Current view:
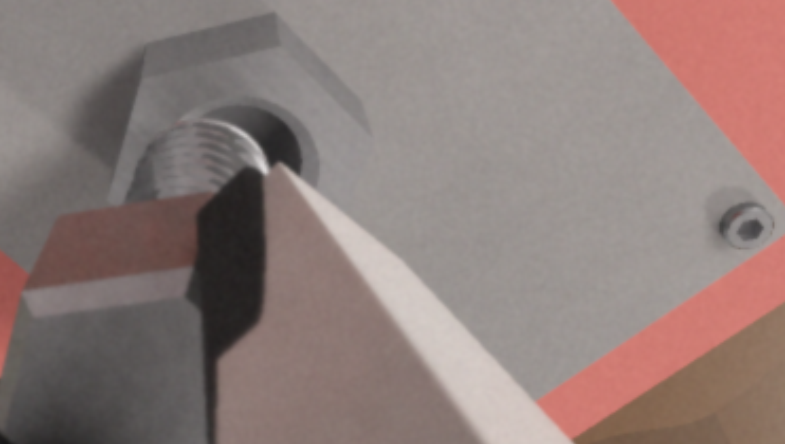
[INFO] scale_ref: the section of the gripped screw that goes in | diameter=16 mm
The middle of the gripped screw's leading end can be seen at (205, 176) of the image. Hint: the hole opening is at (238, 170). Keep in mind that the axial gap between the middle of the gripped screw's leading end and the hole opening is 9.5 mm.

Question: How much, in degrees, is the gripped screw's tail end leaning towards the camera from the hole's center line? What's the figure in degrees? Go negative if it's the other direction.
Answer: -0.3
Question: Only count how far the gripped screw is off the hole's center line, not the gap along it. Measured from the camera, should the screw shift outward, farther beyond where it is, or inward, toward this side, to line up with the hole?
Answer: Outward
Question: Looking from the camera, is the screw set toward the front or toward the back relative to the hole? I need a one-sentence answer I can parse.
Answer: It is set toward the front.
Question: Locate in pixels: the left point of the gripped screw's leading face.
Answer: (144, 175)
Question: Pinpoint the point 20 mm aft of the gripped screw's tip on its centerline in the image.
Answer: (182, 265)
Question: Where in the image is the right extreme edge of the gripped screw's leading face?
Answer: (267, 177)
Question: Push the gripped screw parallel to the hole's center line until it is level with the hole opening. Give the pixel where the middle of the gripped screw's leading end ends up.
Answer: (204, 142)
